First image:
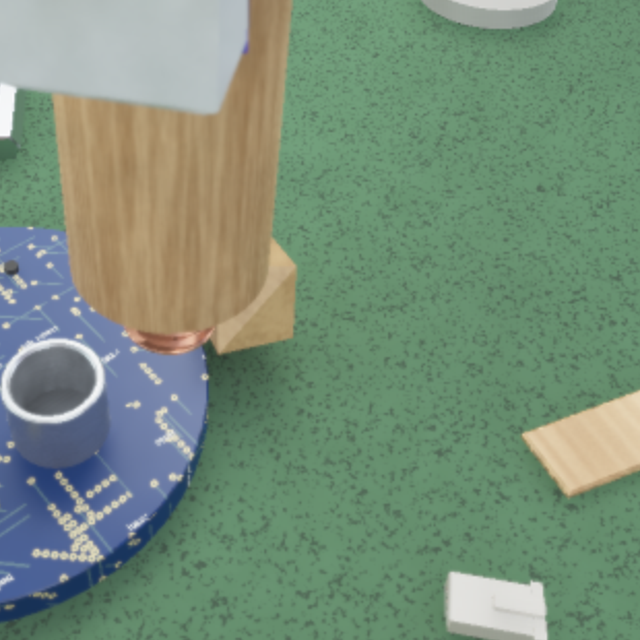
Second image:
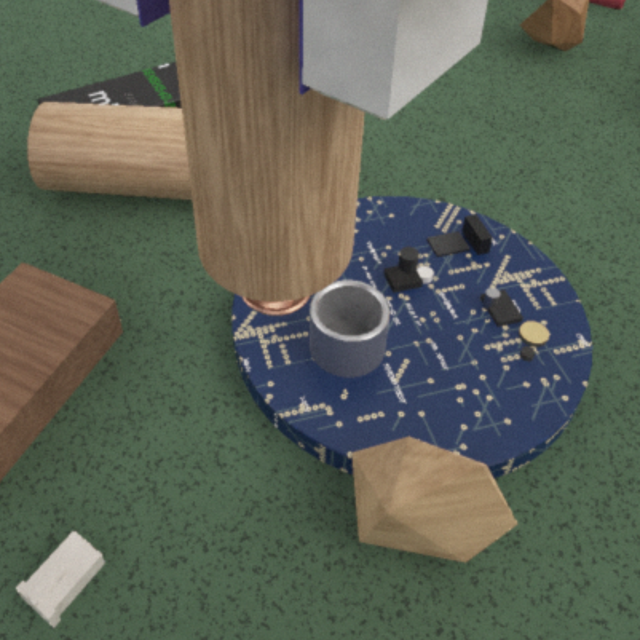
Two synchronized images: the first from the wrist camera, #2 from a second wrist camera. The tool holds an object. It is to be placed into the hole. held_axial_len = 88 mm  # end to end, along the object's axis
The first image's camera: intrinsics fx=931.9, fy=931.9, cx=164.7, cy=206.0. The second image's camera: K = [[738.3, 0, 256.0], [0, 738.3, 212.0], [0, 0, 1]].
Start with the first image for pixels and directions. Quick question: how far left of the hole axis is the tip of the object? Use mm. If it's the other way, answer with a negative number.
-22

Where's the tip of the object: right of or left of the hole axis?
Right

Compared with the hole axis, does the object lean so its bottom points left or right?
Left

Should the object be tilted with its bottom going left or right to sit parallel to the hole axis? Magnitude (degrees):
Right, 2°

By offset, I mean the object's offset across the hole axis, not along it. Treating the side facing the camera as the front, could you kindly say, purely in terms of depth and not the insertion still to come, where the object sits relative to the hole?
In front of it

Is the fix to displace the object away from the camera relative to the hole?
Yes
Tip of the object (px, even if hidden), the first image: (169, 320)
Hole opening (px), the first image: (52, 378)
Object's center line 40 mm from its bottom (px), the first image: (168, 126)
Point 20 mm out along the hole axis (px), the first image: (39, 309)
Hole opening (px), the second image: (349, 308)
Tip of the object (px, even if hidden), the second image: (275, 288)
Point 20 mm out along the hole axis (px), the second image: (354, 253)
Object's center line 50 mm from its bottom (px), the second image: (272, 93)
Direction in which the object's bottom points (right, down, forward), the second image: [0.03, 0.72, 0.69]
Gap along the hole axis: 27 mm
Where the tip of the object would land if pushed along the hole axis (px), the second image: (277, 365)
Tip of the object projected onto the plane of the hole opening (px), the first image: (174, 418)
